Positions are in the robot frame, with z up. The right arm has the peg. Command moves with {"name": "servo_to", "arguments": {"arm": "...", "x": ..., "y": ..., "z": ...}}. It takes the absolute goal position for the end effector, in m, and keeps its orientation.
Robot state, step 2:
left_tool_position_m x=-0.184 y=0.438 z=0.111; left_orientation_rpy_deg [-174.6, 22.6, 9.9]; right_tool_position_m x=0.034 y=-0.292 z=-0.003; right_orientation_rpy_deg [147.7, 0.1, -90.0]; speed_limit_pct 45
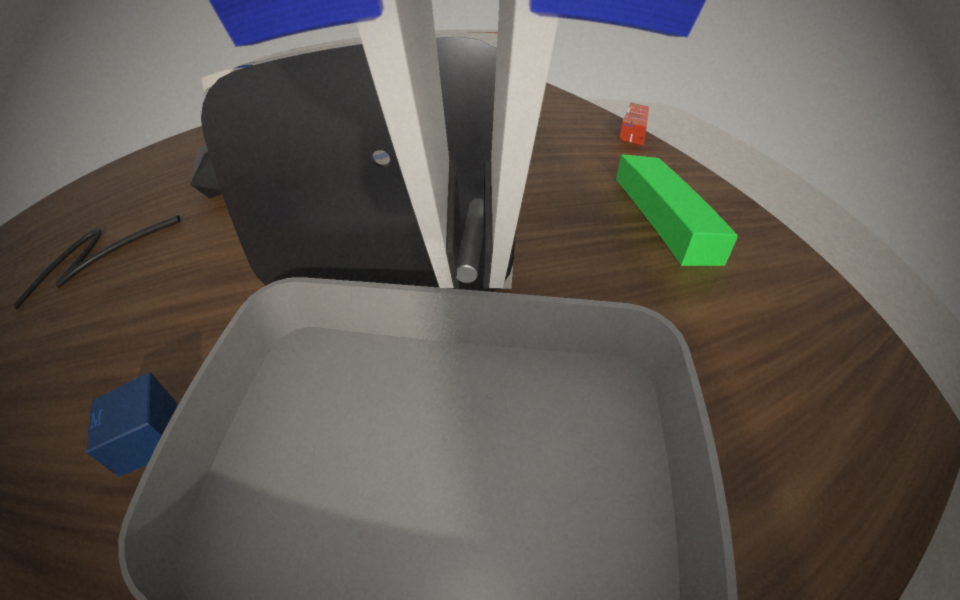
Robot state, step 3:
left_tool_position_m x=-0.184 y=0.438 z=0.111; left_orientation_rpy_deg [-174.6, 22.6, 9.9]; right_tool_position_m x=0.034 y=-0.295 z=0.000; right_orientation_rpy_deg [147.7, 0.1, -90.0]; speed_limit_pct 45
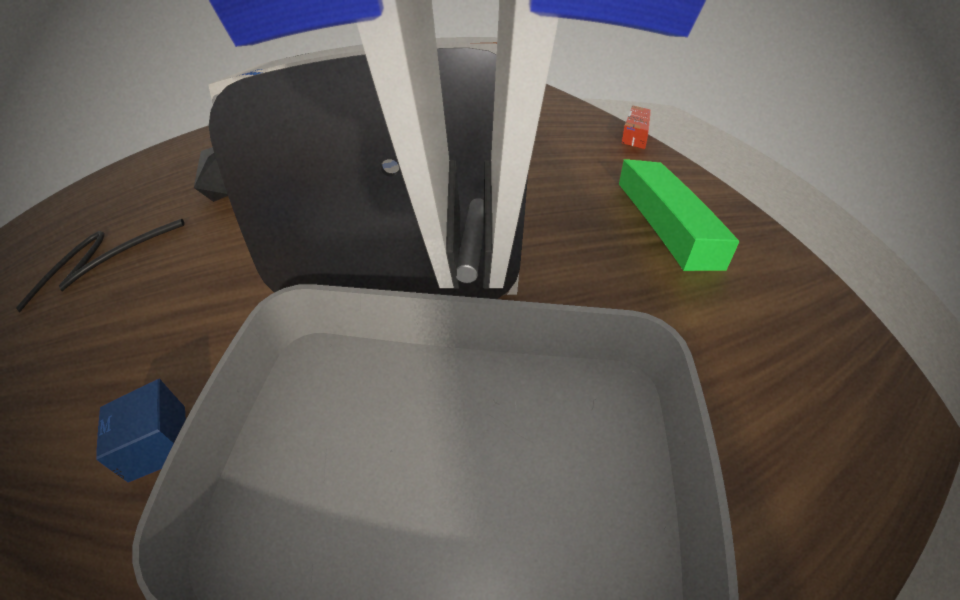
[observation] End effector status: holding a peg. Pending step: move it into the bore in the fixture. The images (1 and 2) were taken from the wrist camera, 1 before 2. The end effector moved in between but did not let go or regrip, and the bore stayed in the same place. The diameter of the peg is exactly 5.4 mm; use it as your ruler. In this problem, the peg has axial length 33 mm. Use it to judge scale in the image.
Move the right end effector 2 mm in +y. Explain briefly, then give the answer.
Now at x=0.034 y=-0.295 z=0.000
Move by x=0.000 y=0.002 z=0.000
x: 0.034 + 0.000 = 0.034
y: -0.295 + 0.002 = -0.293
z: 0.000 + 0.000 = 0.000
Final answer: {"name": "servo_to", "arguments": {"arm": "right", "x": 0.034, "y": -0.293, "z": 0.000}}

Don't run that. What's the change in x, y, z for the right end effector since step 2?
x=0.000 y=-0.003 z=0.003
